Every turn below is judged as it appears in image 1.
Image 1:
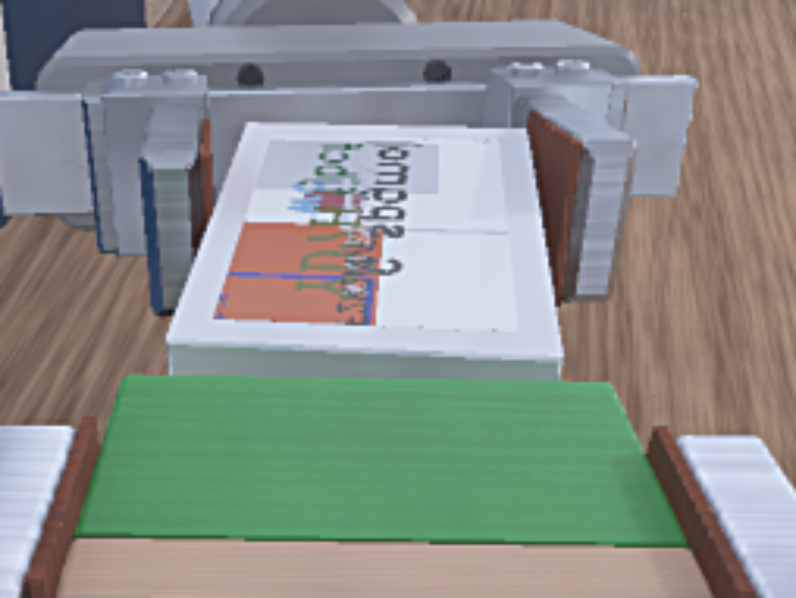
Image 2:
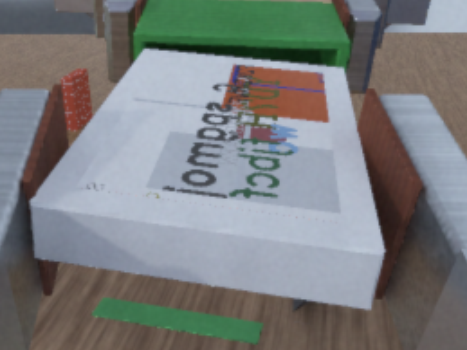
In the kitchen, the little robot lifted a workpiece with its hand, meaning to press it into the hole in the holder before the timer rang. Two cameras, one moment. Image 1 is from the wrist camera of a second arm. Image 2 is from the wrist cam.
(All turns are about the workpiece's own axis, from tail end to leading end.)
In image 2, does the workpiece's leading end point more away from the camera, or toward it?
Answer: Away
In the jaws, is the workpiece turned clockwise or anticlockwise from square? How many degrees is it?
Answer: Anticlockwise, 1 deg
